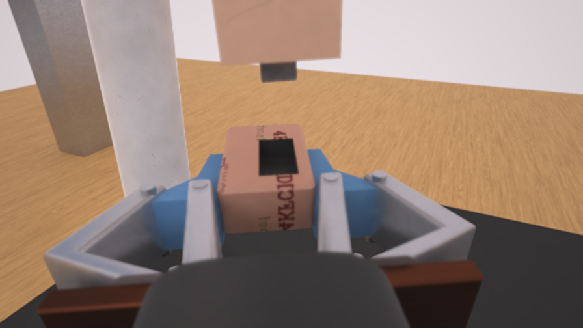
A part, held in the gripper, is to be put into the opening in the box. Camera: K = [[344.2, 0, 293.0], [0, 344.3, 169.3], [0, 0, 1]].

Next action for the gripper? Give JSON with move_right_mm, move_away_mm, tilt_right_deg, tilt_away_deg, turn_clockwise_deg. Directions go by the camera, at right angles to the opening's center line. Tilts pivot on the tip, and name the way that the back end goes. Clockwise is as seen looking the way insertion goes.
{"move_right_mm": -0.8, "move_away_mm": -0.9, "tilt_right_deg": 2, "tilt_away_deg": -5, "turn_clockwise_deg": 2}
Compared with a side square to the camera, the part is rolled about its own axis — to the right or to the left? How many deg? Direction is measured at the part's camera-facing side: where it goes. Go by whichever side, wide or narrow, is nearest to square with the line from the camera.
3° right
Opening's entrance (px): [277, 155]
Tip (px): [276, 73]
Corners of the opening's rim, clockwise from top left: [258, 139], [292, 138], [299, 174], [258, 176]
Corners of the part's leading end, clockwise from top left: [260, 66], [289, 65], [296, 80], [262, 82]
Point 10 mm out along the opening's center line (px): [276, 128]
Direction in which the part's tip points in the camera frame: [0.04, 0.87, 0.49]
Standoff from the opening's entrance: 27.5 mm
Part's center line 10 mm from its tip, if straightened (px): [275, 37]
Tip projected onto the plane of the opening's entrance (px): [279, 154]
